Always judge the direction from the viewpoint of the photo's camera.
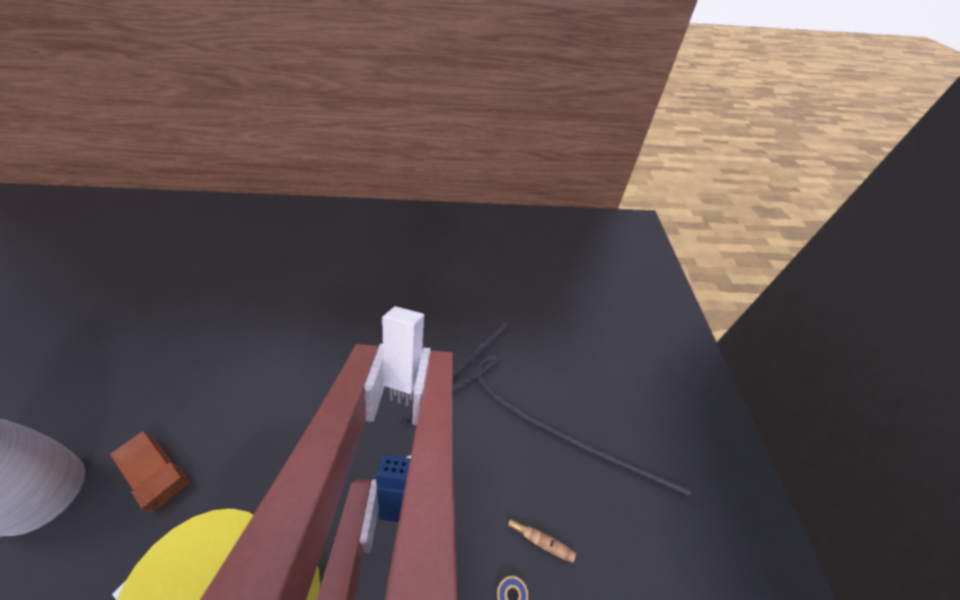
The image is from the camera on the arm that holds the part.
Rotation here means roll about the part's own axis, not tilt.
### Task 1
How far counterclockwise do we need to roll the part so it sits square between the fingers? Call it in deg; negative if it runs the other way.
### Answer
+18
